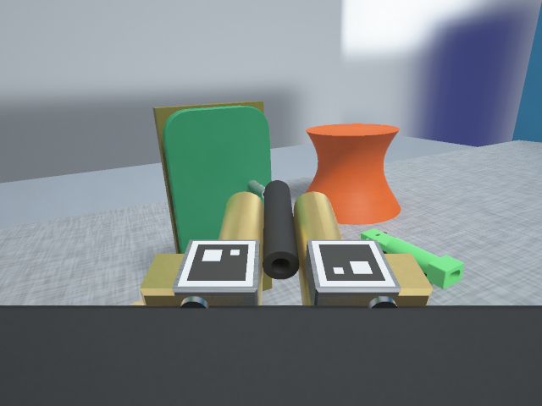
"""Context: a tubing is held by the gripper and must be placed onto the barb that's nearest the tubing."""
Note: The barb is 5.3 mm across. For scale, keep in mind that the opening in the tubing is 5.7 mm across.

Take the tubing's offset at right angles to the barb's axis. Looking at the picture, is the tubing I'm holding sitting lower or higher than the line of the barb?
higher
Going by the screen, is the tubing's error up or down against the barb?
The error is up on the screen.
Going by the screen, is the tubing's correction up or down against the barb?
The correction is down on the screen.
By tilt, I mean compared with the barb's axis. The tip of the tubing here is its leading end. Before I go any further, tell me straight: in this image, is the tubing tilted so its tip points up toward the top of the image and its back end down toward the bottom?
Yes
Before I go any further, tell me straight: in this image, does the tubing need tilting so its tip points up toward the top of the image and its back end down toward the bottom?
No
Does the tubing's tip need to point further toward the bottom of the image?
Yes
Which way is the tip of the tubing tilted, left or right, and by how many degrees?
Right, 23 degrees
